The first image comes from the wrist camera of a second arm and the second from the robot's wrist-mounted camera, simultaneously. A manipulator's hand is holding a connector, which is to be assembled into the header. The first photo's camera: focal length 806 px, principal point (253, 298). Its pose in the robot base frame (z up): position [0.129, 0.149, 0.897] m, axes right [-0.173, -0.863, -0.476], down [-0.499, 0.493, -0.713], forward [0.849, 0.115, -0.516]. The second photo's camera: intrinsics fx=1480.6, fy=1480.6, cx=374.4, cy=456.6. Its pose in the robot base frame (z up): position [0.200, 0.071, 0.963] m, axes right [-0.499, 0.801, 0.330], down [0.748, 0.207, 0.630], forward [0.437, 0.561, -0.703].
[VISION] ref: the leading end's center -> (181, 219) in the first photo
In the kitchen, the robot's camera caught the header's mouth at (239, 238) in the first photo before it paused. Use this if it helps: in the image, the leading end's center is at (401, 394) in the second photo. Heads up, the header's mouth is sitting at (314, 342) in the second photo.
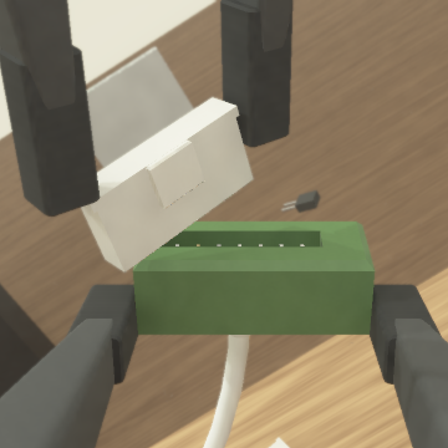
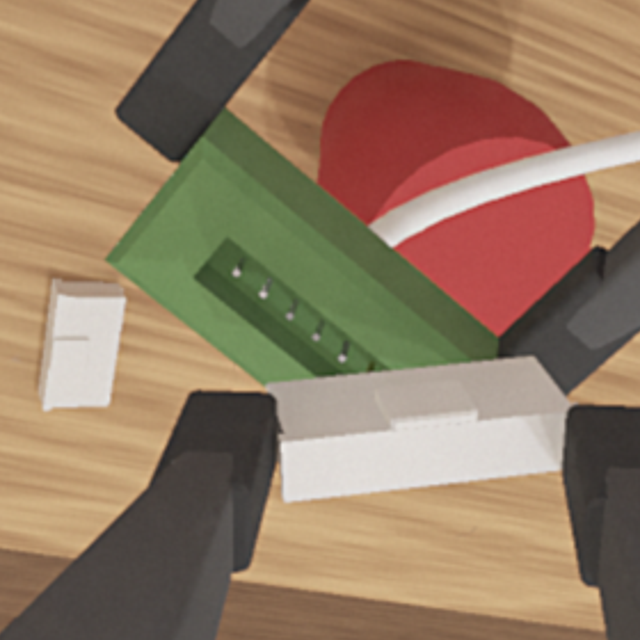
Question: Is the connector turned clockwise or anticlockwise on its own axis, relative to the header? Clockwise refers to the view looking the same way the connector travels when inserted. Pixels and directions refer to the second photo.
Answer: anticlockwise
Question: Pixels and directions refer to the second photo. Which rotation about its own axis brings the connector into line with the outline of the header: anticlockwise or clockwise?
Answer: clockwise
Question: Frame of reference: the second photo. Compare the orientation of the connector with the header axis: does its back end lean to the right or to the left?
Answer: right
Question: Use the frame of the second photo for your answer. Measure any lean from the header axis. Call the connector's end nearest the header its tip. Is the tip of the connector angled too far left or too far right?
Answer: Too far left
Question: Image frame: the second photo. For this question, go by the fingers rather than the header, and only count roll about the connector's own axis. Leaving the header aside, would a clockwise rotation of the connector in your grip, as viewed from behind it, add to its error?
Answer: No
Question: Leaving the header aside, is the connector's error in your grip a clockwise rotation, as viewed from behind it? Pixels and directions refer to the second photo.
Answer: No
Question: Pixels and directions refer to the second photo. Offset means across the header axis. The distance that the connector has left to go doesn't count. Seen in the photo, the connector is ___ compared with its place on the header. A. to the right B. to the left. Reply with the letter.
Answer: A
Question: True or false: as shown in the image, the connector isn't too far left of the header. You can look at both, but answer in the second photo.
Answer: True
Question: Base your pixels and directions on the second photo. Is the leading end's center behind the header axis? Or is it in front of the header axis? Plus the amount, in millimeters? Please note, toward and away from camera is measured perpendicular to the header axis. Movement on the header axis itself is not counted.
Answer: behind, 1 mm
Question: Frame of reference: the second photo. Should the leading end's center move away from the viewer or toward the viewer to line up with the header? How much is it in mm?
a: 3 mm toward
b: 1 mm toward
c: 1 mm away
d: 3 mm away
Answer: b
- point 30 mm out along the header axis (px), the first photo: (238, 90)
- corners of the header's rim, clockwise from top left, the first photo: (159, 231), (320, 231), (322, 246), (156, 246)
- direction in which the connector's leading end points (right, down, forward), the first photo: [0.23, 0.72, 0.65]
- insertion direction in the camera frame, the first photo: [0.00, 0.86, 0.51]
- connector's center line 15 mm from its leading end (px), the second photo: (432, 449)
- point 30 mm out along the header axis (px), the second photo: (276, 451)
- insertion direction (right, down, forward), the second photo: [0.10, -0.45, 0.89]
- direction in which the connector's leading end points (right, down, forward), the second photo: [-0.21, -0.45, 0.87]
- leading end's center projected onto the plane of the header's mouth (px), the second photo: (406, 373)
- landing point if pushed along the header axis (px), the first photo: (183, 248)
